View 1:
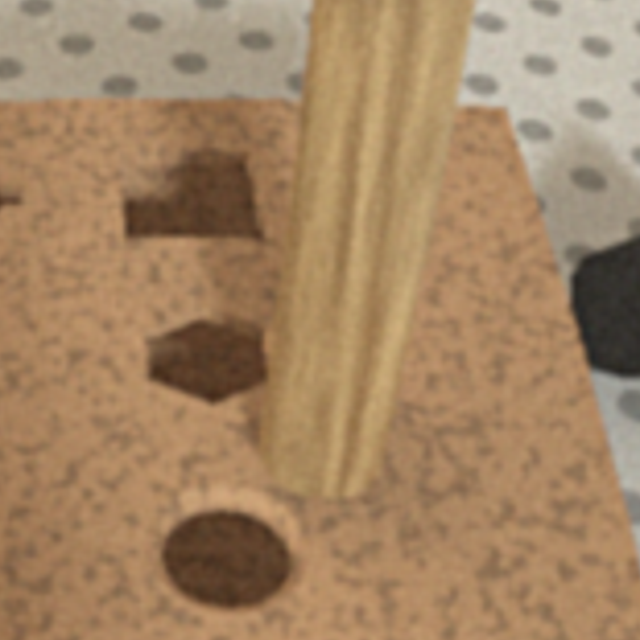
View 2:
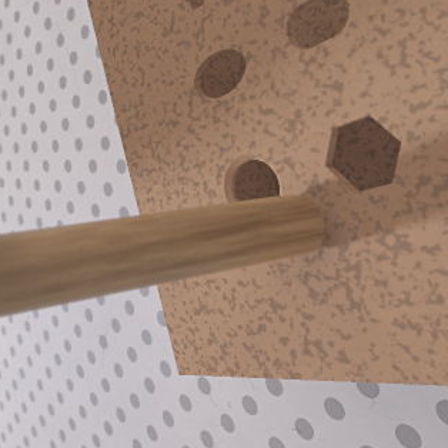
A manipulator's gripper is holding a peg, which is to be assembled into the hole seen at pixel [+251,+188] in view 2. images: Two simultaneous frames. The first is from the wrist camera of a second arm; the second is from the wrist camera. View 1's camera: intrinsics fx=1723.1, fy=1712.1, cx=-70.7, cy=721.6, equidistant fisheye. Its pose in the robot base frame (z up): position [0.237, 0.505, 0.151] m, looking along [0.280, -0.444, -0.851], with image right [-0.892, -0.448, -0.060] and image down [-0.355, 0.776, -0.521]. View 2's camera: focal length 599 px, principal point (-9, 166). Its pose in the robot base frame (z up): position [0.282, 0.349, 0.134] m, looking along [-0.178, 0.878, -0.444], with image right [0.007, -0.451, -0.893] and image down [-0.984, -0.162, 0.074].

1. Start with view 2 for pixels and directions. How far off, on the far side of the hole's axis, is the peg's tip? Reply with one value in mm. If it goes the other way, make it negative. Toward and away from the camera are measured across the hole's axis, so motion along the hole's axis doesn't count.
-9
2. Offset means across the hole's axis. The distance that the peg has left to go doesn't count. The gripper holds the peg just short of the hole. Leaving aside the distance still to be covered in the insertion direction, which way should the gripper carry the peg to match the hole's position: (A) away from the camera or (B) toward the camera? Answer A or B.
A
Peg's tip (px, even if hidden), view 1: (320, 455)
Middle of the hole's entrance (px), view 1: (227, 547)
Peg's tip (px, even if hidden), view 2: (298, 224)
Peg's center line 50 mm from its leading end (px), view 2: (45, 267)
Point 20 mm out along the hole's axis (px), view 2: (168, 199)
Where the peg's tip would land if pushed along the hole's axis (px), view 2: (303, 223)
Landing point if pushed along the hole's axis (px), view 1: (318, 466)
